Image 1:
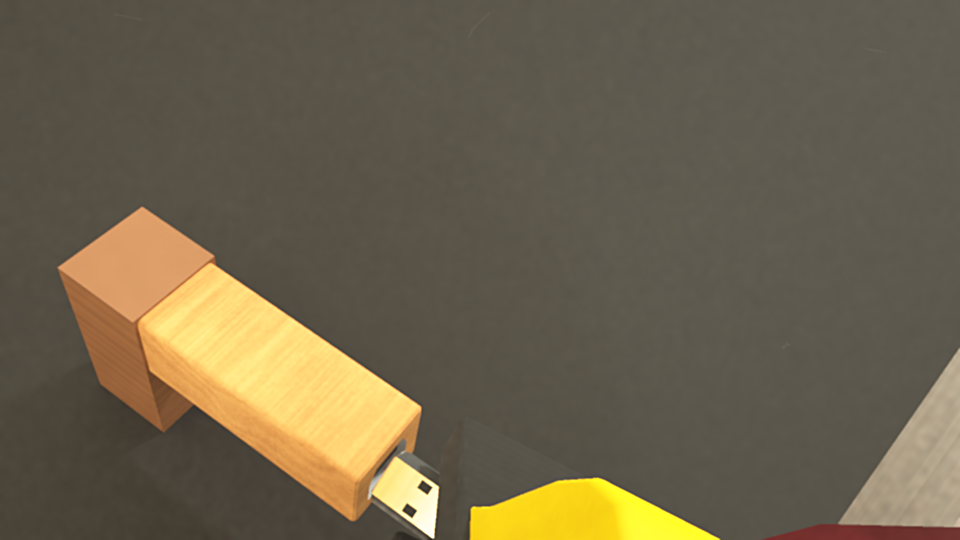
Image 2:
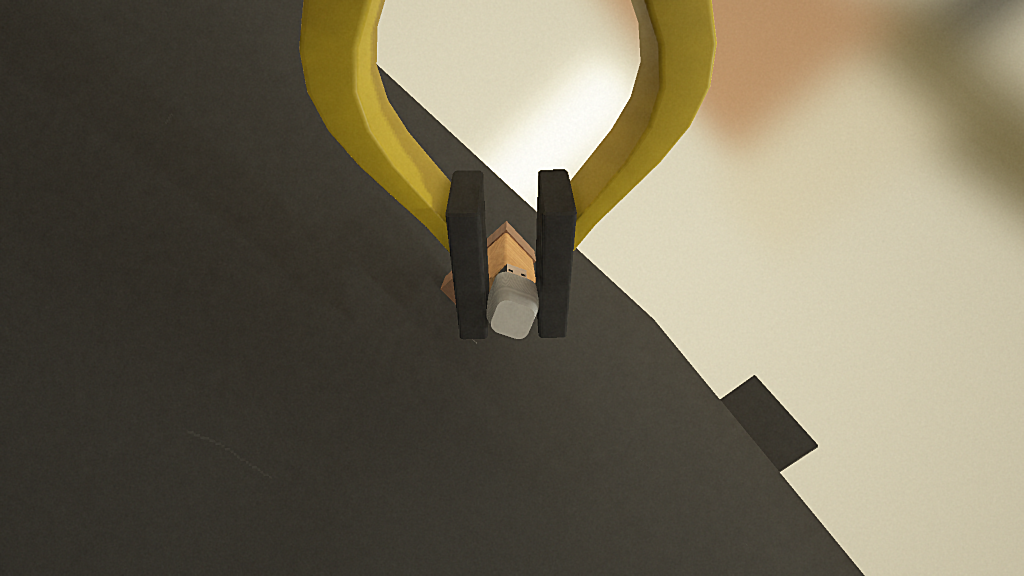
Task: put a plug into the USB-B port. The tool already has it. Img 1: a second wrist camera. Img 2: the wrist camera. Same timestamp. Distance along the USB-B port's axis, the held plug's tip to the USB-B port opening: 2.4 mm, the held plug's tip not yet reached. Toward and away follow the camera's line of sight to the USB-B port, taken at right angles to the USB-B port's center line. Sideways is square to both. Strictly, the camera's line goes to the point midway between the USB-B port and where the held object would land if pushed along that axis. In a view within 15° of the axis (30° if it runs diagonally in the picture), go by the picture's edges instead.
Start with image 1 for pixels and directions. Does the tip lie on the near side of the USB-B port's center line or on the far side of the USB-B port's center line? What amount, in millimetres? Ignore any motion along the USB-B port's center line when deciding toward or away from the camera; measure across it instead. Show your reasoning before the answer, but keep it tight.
Image 1: tip at (388, 475), USB-B port at (388, 465)
Image 2: tip at (512, 278), USB-B port at (504, 299)
Let g be the gap along the axis, d the offset away from image 1's camera, and s the offset downward in image 1
s ≈ 1.0 mm
In image 1 it looks 0.8 mm out along the axis: 0.98 g + 0.21 d = 0.8
In image 2 it looks -5.8 mm out along the axis: 0.36 g + 0.86 d - 0.37 s = -5.8
Solving: g = 2.4 mm, d = -7.3 mm
So: 7.3 mm to the near side
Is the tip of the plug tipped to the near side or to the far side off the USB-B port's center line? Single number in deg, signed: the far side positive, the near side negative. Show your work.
If it were straight, the plug would be seen about 78° from end-on
It's seen about 78° from end-on
Its rear end leans 78 - 78 = 0°
So: 0
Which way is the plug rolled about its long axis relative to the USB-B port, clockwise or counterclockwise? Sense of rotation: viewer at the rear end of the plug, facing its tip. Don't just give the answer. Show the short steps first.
Across its tip, its midline runs from (371, 500) to (405, 450)
Matched to the USB-B port, that would run from (370, 497) to (406, 454)
So it's rolled about 27° counterclockwise
So: counterclockwise
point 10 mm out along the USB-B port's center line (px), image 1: (444, 505)
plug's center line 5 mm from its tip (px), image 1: (418, 496)
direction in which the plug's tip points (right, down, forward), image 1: [-0.82, -0.51, 0.25]
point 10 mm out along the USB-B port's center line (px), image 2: (504, 312)
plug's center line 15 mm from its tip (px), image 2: (512, 297)
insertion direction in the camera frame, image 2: [-0.01, -0.32, 0.95]
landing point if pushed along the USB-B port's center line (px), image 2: (512, 275)
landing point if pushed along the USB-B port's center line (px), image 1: (374, 465)
